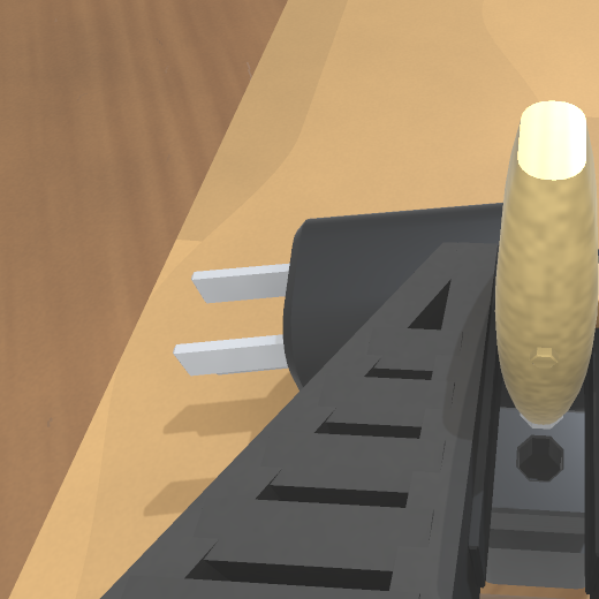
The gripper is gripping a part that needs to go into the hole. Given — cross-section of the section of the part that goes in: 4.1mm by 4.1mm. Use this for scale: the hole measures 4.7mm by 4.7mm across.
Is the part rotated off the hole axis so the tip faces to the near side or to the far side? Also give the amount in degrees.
0°
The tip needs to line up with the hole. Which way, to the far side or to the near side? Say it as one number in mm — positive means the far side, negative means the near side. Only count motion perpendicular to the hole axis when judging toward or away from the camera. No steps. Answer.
0.0
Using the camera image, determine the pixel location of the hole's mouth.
(540, 458)
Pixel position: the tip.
(541, 413)
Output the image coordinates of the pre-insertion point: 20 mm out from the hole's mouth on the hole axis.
(543, 368)
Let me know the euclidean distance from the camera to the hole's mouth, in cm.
8.0 cm
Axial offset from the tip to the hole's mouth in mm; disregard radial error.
11.2 mm
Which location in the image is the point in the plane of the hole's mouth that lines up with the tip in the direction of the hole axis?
(540, 458)
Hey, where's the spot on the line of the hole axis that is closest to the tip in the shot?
(541, 413)
